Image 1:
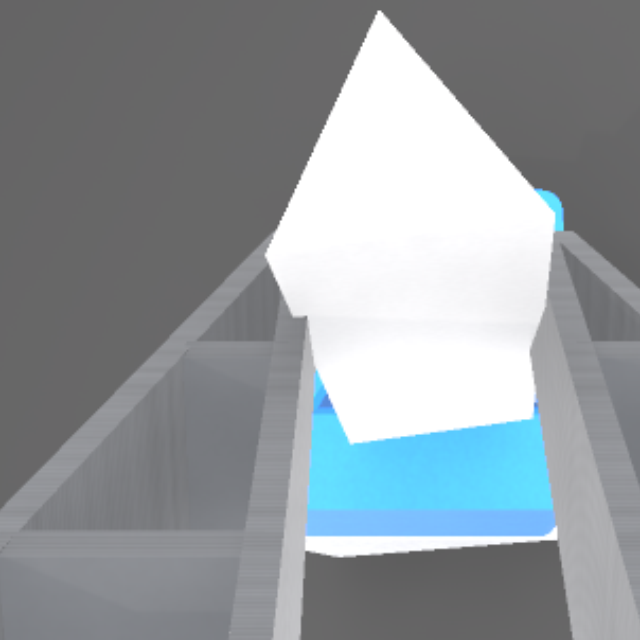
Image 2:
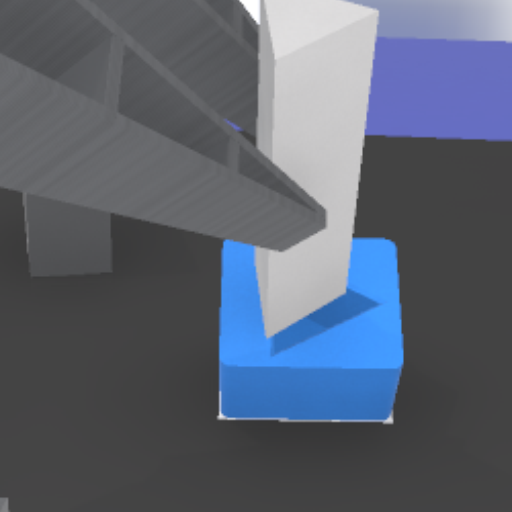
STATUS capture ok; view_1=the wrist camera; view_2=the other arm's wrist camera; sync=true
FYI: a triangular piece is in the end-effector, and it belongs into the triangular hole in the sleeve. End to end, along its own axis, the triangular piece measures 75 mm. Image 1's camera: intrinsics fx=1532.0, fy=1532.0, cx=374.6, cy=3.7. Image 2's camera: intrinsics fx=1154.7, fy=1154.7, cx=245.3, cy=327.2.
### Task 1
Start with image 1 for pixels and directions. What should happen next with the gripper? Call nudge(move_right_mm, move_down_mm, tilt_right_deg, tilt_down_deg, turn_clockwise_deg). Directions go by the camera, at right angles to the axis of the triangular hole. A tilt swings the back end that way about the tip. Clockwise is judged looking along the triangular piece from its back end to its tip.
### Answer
nudge(-0.6, -4.8, 4, 0, 7)
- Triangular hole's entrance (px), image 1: (428, 342)
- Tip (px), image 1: (434, 378)
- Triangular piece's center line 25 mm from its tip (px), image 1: (425, 325)
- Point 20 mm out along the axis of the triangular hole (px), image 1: (433, 297)
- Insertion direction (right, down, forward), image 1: [0.00, 0.45, 0.89]
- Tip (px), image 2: (288, 297)
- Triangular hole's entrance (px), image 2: (310, 300)
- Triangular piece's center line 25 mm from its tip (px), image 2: (293, 219)
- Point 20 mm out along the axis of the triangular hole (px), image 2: (315, 244)
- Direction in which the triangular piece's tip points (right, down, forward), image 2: [-0.01, 0.60, 0.80]
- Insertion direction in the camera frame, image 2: [-0.01, 0.55, 0.84]
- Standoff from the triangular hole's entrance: 1.7 mm
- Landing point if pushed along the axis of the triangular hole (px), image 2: (288, 301)
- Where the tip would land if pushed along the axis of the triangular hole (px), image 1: (433, 381)
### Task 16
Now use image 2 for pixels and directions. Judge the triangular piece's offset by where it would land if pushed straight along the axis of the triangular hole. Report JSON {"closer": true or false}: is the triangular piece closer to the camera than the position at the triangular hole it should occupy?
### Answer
{"closer": true}
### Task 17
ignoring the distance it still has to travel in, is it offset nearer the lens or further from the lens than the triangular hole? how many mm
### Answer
nearer the lens, 0.9 mm
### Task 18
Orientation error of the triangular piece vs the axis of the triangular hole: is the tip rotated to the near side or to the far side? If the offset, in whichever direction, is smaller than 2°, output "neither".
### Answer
Near side
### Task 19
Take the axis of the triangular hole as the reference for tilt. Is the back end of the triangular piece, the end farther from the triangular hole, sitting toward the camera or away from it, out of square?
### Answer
Away from it
